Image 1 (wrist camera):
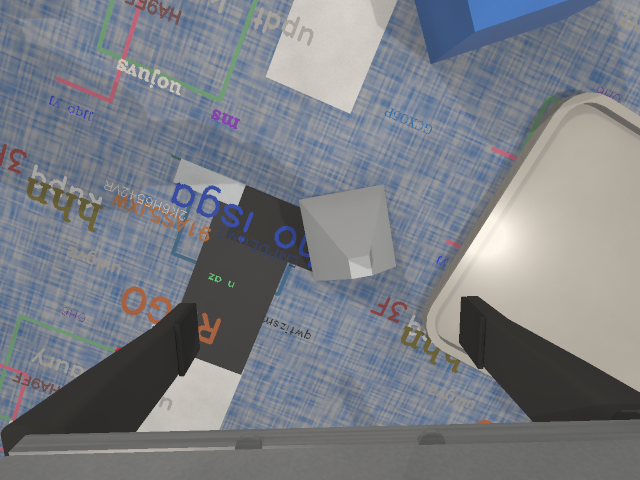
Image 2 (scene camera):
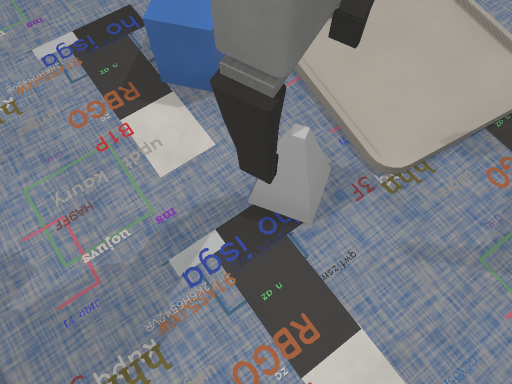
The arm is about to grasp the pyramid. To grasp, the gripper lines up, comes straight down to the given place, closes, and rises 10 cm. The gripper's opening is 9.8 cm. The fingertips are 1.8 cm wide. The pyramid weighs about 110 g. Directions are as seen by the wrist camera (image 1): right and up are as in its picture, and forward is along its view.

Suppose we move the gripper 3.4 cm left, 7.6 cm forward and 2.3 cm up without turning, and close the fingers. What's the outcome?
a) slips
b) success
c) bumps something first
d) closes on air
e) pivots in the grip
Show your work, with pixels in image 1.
Open fingertips: (174, 256) and (352, 252)
Their height above the table: 6.6 cm
Way in: a finger hits the pyramid at (356, 257).
Answer: c

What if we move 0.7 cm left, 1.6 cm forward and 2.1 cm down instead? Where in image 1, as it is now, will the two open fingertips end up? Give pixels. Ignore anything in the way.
(192, 369) and (429, 363)

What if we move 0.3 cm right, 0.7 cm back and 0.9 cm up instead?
(201, 303) and (473, 297)

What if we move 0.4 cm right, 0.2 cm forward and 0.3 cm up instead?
(211, 317) and (469, 311)

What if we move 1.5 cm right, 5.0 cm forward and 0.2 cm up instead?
(258, 302) and (457, 297)

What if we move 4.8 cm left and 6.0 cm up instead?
(69, 165) and (331, 159)

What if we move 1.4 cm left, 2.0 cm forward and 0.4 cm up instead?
(178, 307) and (411, 301)

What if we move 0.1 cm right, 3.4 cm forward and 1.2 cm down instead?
(221, 337) and (437, 332)
